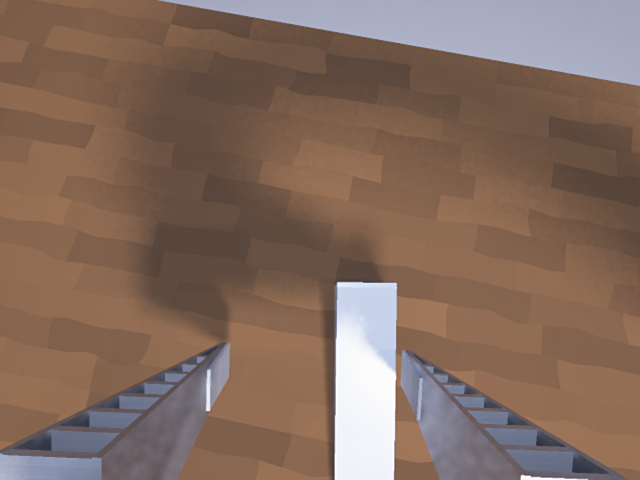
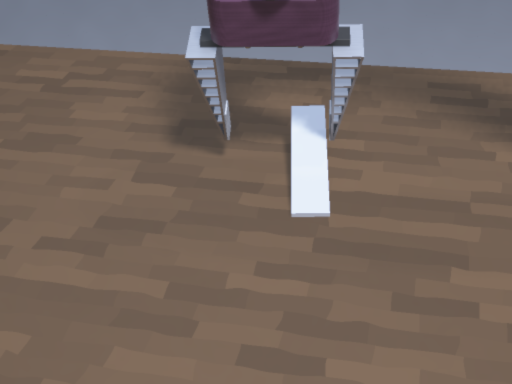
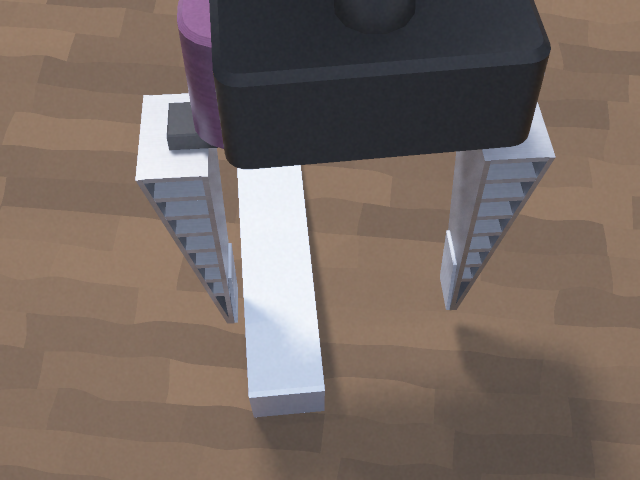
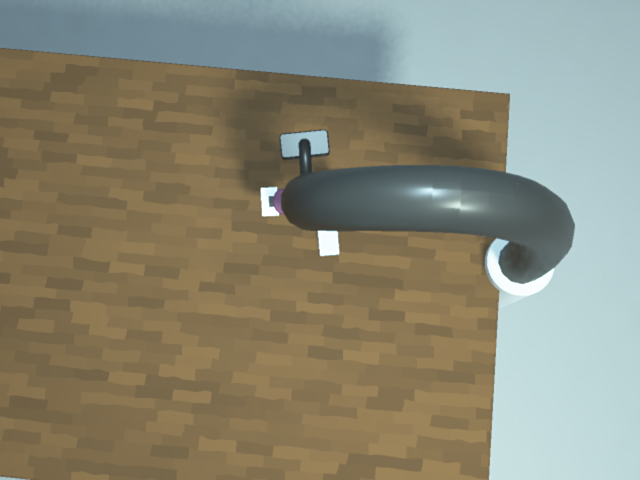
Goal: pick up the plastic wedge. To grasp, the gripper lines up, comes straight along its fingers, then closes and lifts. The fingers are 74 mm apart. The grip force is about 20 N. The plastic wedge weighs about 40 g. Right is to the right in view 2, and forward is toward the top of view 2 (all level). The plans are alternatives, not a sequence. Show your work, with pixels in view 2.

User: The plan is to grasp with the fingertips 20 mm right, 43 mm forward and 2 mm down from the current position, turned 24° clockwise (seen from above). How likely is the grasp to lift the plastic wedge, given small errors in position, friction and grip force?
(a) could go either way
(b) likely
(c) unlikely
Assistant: Open fingertips: [261, 100] and [346, 117]
Their height above the table: 20 mm
Way in: clear.
The fingers overlap it by 9 mm from their tips.
They meet a corner or a slope.
That's too steep for friction to hold.
Answer: c

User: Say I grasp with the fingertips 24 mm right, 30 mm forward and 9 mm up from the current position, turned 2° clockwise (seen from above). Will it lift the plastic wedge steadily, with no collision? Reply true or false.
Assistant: Open fingertips: [261, 102] and [356, 103]
Their height above the table: 31 mm
Way in: clear.
Between the pads: nothing. They close 4 mm short of it.
Answer: false

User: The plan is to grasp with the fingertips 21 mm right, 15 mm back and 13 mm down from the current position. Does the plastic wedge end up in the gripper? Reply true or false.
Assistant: Open fingertips: [258, 157] and [358, 157]
Their height above the table: 9 mm
Way in: clear.
The fingers overlap it by 8 mm from their tips.
Width at the pads: 25 mm
Once gripped, the pads press on it head-on.
Weight: about 40 g
Center of mass: [308, 151]
The pads can hold that.
Answer: true

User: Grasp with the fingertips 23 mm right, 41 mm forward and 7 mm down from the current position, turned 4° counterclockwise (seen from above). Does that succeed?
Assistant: Open fingertips: [260, 116] and [352, 114]
Their height above the table: 15 mm
Way in: clear.
The fingers overlap it by 14 mm from their tips.
Width at the pads: 25 mm
Once gripped, the pads press on it head-on.
Weight: about 40 g
Center of mass: [308, 151]
The pads can hold that.
Answer: Yes.

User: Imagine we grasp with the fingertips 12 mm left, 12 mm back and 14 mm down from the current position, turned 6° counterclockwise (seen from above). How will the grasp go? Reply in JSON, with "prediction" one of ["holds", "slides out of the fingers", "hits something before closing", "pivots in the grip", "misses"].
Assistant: Open fingertips: [214, 160] and [313, 156]
Their height above the table: 7 mm
Way in: a finger hits the plastic wedge at [320, 153].
Answer: {"prediction": "hits something before closing"}
